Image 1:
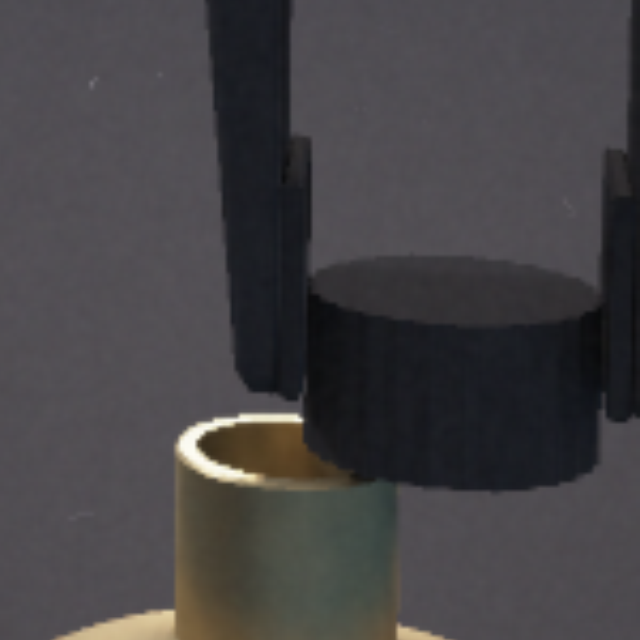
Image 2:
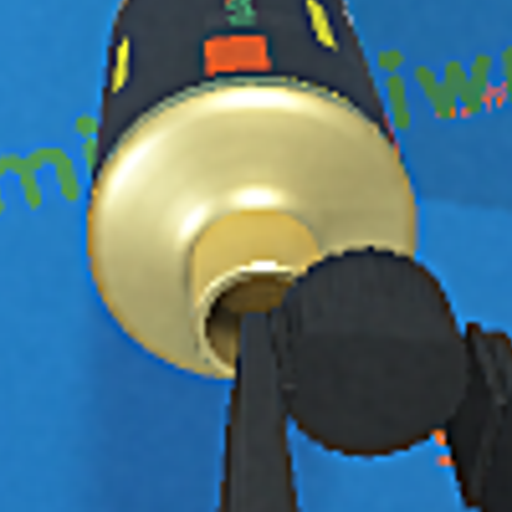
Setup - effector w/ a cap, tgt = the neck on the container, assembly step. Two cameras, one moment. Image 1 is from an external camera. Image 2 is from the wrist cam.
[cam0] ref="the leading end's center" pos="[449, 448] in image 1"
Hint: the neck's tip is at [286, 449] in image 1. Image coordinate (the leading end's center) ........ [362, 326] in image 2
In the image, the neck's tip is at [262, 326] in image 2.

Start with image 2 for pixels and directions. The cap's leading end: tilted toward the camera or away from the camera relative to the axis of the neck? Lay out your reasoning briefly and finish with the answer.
If it were straight, the cap would be seen about 31° from end-on
It's seen about 30° from end-on
Its rear end leans 31 - 30 = 1° toward the camera, so its leading end points away from the camera
Final answer: away
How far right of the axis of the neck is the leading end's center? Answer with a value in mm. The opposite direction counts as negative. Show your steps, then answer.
Leading end at [362, 326], neck at [262, 326]
Gap along the axis ≈ 0.5 mm
Pushed straight on, it lands at [362, 324]
Its miss has a component of 98.6 px right
Scale that way ≈ 9.46 px/mm
Offset = 98.6 / 9.46 = 10.4 mm
Final answer: +10.4
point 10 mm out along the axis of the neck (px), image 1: [288, 307]
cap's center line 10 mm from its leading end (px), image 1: [452, 303]
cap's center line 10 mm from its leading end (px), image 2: [374, 374]
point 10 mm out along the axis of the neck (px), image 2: [267, 377]
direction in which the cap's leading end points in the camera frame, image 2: [0.01, -0.27, 0.96]
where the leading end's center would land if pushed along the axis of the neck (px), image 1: [449, 454]
